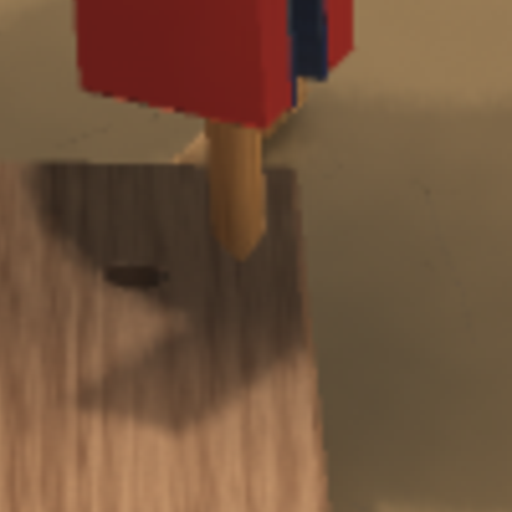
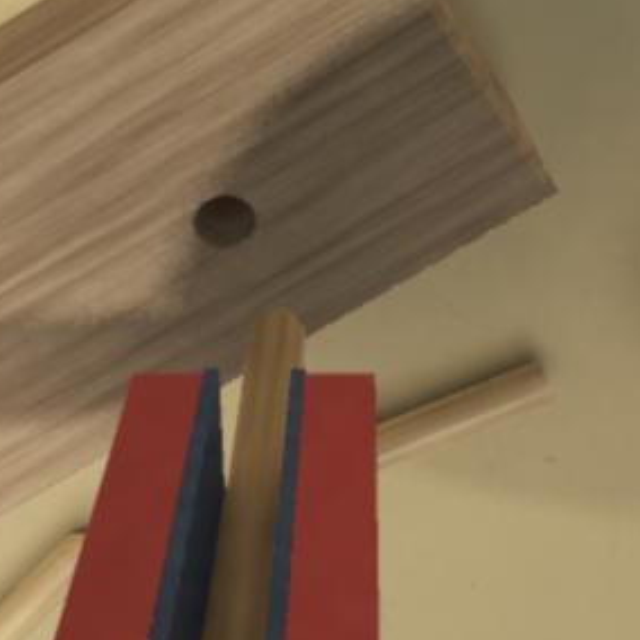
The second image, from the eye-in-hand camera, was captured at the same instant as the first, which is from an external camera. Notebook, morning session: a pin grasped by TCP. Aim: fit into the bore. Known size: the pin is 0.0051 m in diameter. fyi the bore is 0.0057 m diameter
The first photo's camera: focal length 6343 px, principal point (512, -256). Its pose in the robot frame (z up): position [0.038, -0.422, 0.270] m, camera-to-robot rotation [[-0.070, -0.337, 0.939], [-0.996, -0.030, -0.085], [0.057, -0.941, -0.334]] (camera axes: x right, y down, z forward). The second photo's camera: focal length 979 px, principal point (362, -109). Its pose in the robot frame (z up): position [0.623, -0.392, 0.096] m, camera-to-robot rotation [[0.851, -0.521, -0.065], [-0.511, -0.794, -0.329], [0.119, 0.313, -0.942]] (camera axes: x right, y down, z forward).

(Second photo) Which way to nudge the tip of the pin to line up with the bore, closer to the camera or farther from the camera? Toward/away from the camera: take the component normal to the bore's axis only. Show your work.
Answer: The second photo: leading end at (280, 312), bore at (225, 222)
The first photo: leading end at (240, 257), bore at (134, 275)
Let g be the gap along the axis, d the offset away from the second photo's camera, and s the offset to the right in the second photo
s ≈ 5.0 mm
In the second photo it looks 8.1 mm out along the axis: 0.6 g + 0.8 d - 0.03 s = 8.1
In the first photo it looks 2.1 mm out along the axis: 0.91 g - 0.21 d + 0.36 s = 2.1
Solving: g = 2.3 mm, d = 8.6 mm
Answer: Closer

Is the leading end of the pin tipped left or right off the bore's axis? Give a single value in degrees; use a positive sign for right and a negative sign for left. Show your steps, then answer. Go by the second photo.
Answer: Leading end at (280, 312)
20 mm back along its center line: (258, 498)
If it were straight, that would be at (291, 505)
The difference has a component of 32.5 px left
At about 13.53 px/mm, that's 32.5 / 13.53 = 2.4 mm
Its rear end leans asin(2.4 / 20) = 7° that way, so its leading end points right
Answer: 7

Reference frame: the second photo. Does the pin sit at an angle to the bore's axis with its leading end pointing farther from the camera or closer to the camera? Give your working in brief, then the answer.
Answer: If it were straight, the pin would be seen about 42° from end-on
It's seen about 40° from end-on
Its rear end leans 42 - 40 = 2° closer to the camera, so its leading end points farther from the camera
Answer: Farther
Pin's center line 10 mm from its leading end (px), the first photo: (234, 164)
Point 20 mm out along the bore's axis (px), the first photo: (142, 81)
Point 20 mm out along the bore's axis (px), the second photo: (221, 394)
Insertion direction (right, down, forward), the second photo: [-0.12, -0.31, 0.94]
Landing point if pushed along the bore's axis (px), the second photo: (279, 295)
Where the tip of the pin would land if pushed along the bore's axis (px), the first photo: (239, 279)

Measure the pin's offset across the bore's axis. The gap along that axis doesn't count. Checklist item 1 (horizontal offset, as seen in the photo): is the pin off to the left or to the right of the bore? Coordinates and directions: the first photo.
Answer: Right

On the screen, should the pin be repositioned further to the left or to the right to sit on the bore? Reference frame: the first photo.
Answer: It should be repositioned further to the left.

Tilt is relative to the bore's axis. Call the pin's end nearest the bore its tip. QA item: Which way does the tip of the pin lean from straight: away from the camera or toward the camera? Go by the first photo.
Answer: The tip leans 5° away from the camera.
